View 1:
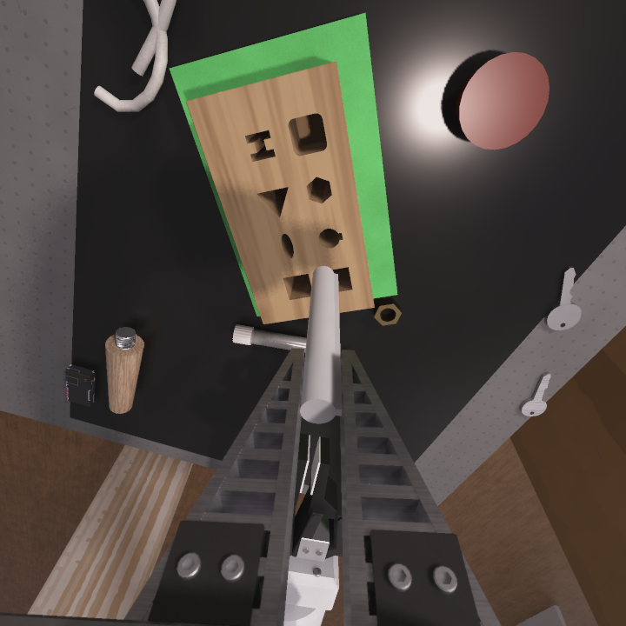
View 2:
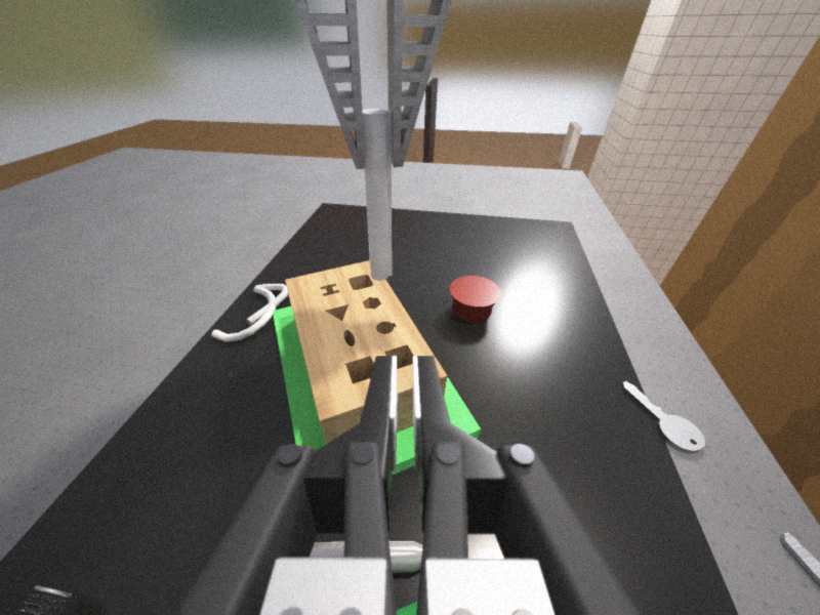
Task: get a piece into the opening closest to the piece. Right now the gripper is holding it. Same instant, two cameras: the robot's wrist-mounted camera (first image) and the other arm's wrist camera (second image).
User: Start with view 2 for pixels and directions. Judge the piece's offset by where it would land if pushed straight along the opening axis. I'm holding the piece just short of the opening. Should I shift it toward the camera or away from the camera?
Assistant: I should shift it away from the camera.

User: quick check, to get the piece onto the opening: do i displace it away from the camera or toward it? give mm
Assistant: away from the camera, 2 mm

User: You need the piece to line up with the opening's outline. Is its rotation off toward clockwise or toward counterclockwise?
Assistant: It's off toward clockwise.

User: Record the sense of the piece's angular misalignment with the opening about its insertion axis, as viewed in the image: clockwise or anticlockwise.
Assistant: clockwise

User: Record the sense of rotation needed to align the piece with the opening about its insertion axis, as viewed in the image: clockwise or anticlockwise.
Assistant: anticlockwise

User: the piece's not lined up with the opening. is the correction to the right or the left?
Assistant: to the right

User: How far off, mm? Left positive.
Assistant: 2 mm

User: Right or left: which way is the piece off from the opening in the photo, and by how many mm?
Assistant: Left, 2 mm
